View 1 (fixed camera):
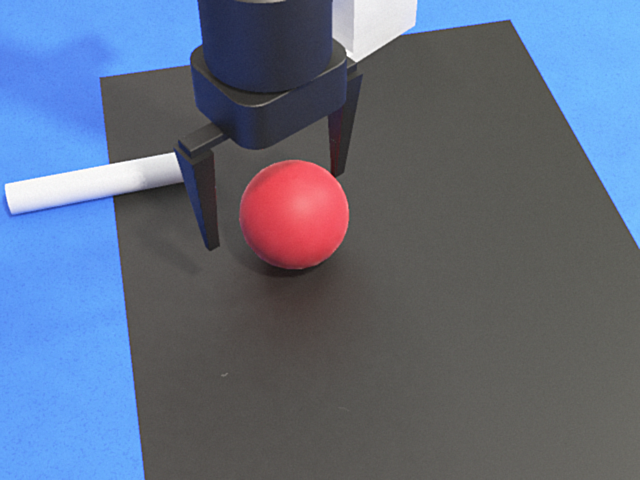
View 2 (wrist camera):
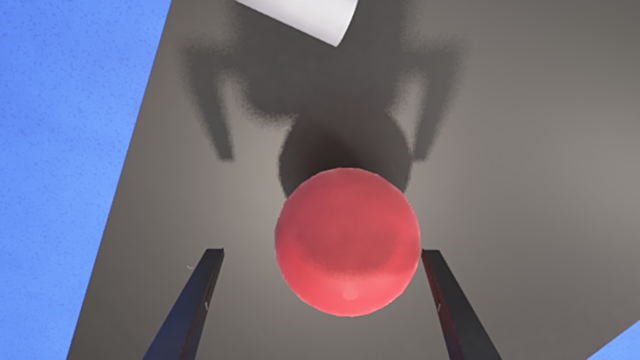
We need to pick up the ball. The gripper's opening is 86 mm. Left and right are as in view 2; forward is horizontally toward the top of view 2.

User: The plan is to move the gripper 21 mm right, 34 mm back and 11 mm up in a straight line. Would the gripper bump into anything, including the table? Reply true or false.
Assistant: false
